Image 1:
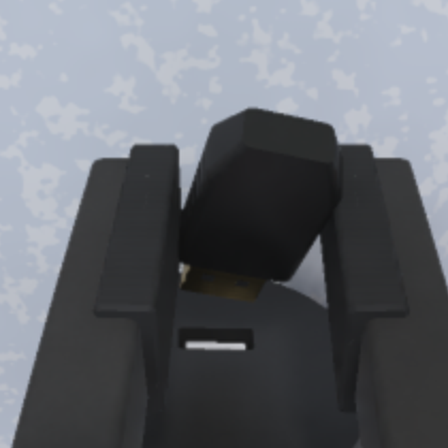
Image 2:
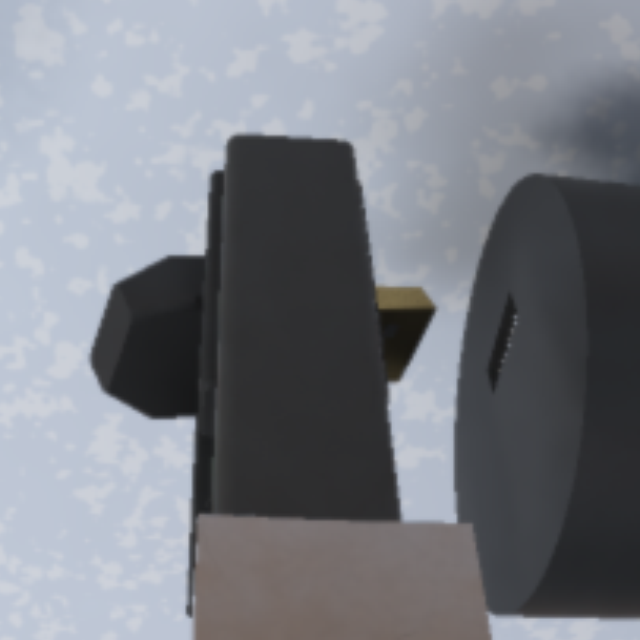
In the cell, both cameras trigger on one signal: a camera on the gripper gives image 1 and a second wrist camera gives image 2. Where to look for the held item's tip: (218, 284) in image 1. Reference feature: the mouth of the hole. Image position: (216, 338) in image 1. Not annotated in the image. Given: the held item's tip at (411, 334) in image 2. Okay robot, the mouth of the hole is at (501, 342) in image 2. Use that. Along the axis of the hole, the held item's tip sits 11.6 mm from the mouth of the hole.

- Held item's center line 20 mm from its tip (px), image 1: (249, 220)
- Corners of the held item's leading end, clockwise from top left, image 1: (182, 265), (255, 278), (254, 303), (179, 290)
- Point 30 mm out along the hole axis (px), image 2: (262, 321)
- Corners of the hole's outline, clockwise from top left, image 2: (510, 289), (517, 314), (493, 395), (486, 369)
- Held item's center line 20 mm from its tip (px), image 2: (271, 337)
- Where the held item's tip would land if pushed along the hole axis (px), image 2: (501, 342)
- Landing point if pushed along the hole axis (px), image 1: (216, 338)

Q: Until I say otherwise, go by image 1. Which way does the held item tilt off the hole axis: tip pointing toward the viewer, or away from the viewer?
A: Away

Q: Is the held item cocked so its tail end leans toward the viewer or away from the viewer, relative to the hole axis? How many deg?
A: Toward, 24 degrees

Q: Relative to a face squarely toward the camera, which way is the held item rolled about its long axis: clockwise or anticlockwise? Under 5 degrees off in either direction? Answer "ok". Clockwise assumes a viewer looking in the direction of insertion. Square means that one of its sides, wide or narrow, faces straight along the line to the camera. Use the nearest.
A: Anticlockwise

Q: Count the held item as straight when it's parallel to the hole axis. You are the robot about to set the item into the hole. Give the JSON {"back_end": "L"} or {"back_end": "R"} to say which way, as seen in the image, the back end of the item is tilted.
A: {"back_end": "R"}

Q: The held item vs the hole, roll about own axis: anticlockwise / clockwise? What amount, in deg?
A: Clockwise, 2 degrees
